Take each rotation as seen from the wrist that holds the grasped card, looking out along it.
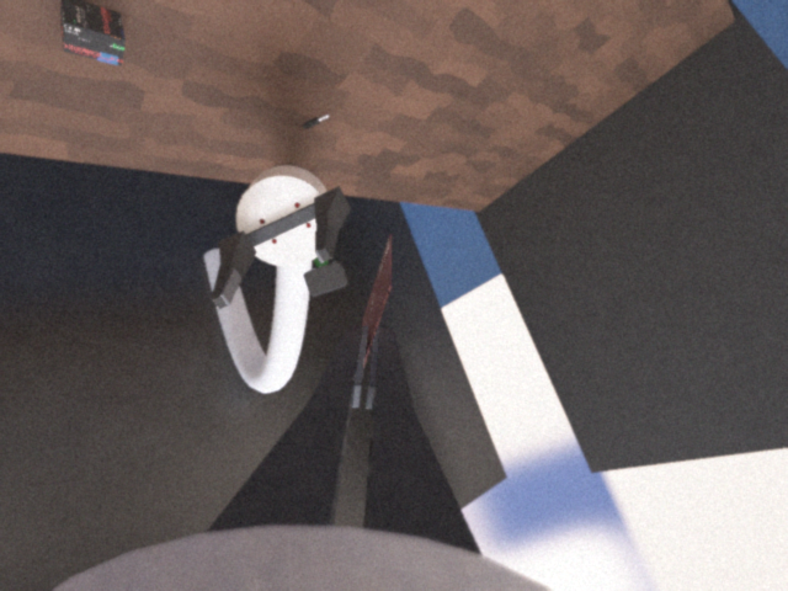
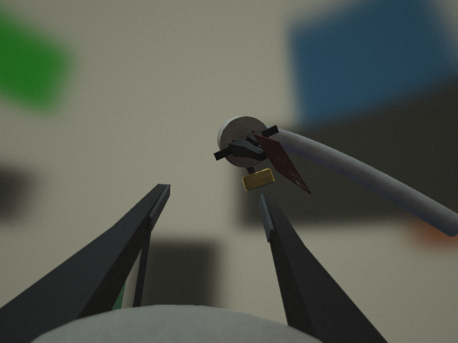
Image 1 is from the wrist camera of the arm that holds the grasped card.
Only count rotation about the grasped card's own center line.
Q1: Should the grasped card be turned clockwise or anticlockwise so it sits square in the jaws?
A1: anticlockwise
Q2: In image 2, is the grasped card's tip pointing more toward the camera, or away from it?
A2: toward
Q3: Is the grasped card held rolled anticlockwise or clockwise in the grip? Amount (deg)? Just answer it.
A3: 11° clockwise
